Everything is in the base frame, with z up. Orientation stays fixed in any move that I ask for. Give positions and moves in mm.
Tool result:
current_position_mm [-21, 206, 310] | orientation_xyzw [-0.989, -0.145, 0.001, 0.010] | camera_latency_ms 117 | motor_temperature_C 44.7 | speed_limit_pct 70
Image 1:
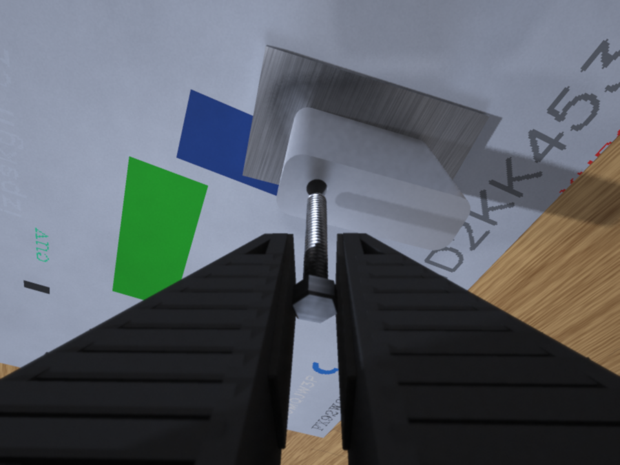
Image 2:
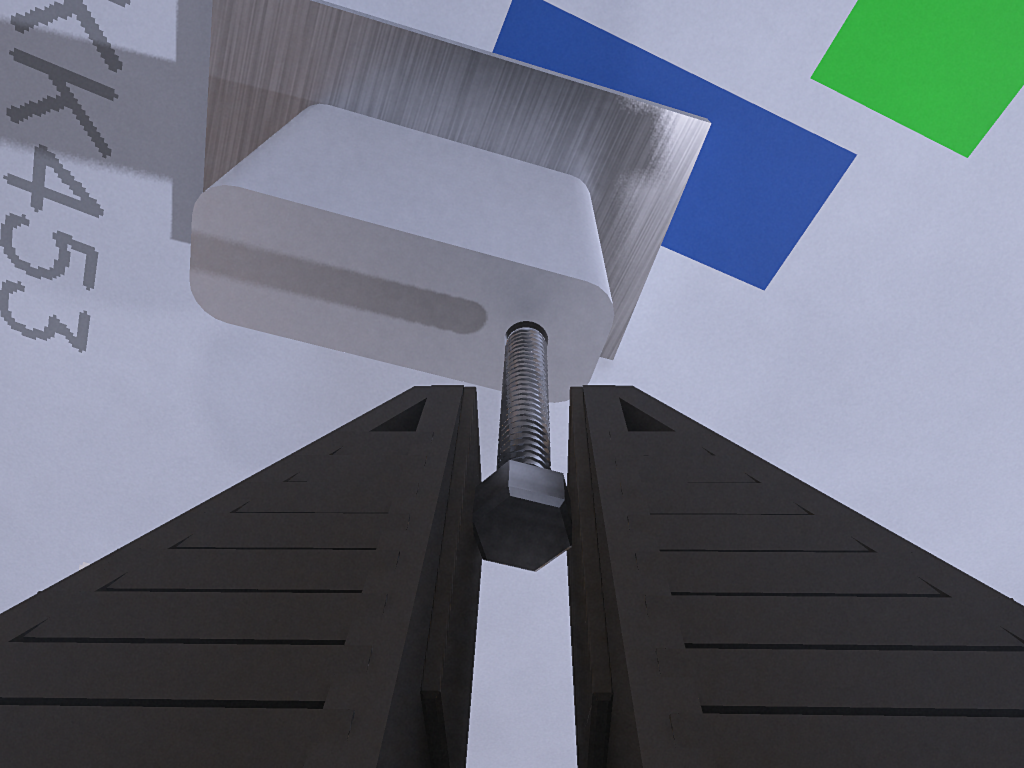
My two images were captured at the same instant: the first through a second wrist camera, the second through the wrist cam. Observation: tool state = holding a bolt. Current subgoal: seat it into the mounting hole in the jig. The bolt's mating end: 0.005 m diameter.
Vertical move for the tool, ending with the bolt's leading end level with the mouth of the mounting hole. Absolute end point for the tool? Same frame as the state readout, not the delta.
[-21, 206, 306]
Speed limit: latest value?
70%
